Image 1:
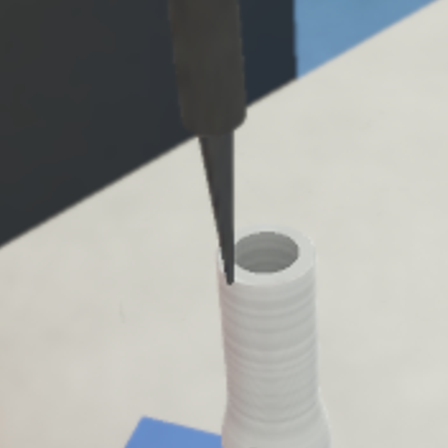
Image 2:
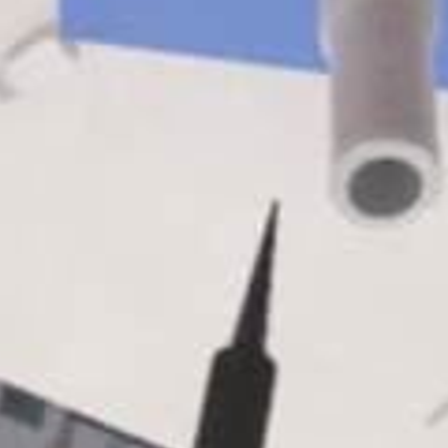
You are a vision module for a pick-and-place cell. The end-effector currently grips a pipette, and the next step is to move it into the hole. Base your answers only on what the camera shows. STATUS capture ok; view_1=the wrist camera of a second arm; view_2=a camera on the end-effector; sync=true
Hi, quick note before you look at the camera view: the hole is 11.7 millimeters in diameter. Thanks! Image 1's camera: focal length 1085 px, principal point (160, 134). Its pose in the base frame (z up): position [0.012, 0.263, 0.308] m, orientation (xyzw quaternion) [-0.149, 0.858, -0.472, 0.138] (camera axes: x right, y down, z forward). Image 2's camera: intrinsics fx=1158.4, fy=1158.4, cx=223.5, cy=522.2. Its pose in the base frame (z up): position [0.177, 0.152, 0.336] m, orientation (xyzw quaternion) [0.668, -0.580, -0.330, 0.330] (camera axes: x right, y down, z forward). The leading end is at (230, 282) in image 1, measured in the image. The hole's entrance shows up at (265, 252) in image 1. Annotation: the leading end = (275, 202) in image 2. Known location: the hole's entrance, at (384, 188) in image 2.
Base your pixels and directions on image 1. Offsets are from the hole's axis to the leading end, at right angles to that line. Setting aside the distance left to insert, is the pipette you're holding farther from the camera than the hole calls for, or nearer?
Nearer
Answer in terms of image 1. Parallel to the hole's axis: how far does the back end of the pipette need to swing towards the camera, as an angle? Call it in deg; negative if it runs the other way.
-6
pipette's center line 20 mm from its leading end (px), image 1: (220, 184)
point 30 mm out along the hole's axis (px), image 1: (256, 100)
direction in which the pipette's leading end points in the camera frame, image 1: [0.11, 0.79, 0.60]
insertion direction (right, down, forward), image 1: [0.10, 0.85, 0.52]
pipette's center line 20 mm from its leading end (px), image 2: (257, 299)
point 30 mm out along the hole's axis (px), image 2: (389, 332)
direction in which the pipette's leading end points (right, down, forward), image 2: [0.15, -0.82, 0.54]
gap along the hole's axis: 6 mm
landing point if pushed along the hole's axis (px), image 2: (277, 174)
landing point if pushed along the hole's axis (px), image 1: (232, 313)
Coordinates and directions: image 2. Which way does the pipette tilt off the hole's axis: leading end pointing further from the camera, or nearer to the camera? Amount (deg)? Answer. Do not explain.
1 degree nearer
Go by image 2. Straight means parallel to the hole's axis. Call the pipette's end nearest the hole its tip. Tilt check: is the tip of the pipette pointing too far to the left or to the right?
right
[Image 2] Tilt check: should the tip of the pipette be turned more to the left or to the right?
left
